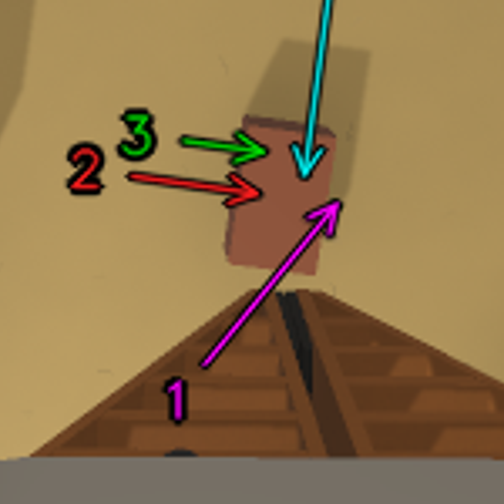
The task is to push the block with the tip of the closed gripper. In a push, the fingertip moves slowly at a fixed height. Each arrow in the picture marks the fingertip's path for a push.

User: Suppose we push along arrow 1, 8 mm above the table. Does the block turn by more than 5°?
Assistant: Yes
